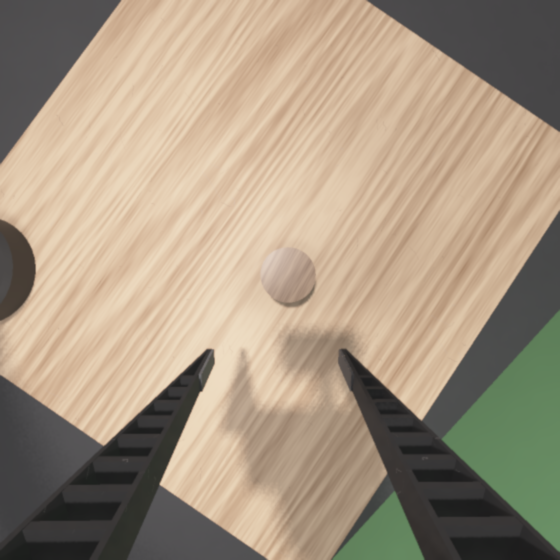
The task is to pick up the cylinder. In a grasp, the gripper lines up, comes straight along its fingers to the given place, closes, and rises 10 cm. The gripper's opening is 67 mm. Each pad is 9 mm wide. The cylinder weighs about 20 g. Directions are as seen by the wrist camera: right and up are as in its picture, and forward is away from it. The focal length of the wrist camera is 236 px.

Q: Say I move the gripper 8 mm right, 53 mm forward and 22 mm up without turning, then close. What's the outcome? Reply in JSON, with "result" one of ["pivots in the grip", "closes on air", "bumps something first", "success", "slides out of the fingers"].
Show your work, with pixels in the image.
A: Open fingertips: [244, 304] and [331, 304]
Their height above the table: 15 mm
Way in: clear.
The fingers overlap it by 7 mm from their tips.
They meet a corner or a slope.
That's too steep for friction to hold.
Answer: {"result": "slides out of the fingers"}

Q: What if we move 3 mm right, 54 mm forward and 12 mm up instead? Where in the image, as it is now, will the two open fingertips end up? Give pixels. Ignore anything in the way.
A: [238, 317] and [325, 317]

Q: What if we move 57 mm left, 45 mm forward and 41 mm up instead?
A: [154, 279] and [245, 279]

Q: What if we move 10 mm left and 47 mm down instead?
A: [195, 443] and [319, 443]

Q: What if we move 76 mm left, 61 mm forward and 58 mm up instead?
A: [140, 258] and [224, 259]

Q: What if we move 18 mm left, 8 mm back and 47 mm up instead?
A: [175, 268] and [307, 269]

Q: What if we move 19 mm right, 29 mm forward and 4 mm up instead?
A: [256, 335] and [356, 335]

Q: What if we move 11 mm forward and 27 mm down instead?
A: [220, 396] and [333, 395]

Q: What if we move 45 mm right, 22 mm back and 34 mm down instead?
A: [302, 446] and [449, 445]
